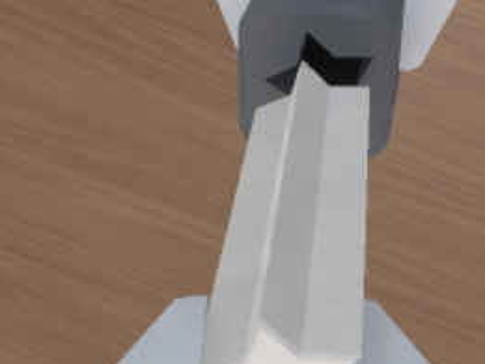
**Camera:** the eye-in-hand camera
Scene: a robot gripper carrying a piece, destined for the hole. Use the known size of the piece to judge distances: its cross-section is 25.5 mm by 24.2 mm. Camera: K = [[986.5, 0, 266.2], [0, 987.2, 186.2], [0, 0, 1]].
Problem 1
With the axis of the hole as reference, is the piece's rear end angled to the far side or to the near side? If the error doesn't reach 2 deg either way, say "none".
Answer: none
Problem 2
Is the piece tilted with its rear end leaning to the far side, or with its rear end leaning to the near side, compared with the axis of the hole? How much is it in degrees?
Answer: 1.4 deg to the near side
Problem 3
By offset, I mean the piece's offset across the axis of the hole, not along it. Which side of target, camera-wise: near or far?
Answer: Far.
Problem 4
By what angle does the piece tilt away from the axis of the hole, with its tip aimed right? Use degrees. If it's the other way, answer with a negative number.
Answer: -4.5
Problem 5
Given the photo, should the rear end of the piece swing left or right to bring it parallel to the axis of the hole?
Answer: Left
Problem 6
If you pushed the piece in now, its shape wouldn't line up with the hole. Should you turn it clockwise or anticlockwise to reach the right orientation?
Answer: Turn it anticlockwise.
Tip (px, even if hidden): (316, 113)
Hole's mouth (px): (323, 85)
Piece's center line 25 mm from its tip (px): (309, 171)
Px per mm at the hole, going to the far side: 4.0
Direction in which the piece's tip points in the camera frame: [0.10, -0.53, 0.84]
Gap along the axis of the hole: 8.9 mm
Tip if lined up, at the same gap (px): (317, 103)
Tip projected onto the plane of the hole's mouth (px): (322, 95)
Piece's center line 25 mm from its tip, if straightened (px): (299, 171)
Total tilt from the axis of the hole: 4.7 deg
